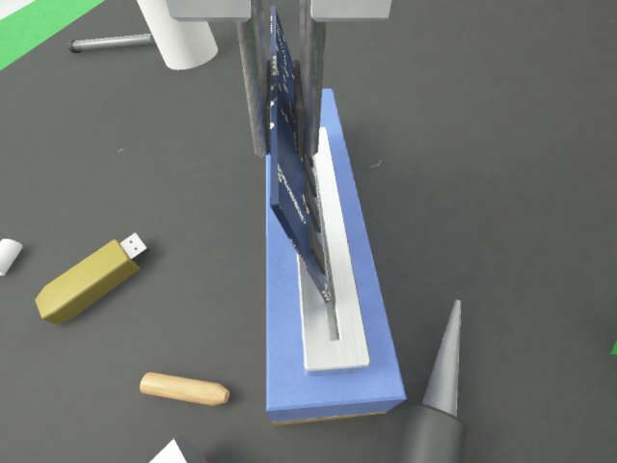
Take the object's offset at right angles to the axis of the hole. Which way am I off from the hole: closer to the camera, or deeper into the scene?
Deeper into the scene.
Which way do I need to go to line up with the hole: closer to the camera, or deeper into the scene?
Closer to the camera.
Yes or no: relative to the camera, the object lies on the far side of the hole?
Yes
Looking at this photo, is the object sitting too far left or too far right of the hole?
It's sitting too far left.
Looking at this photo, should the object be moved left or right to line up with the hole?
It should be moved right.
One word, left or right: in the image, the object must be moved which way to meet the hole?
right
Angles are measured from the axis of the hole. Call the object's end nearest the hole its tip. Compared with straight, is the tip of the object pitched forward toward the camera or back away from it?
The tip is pitched back away from the camera.
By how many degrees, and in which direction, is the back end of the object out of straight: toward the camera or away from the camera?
3°, toward the camera
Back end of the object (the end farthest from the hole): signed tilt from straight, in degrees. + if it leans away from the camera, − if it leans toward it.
-3°
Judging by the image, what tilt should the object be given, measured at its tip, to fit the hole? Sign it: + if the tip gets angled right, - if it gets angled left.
-16°
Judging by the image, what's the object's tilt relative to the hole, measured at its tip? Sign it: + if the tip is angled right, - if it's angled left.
16°
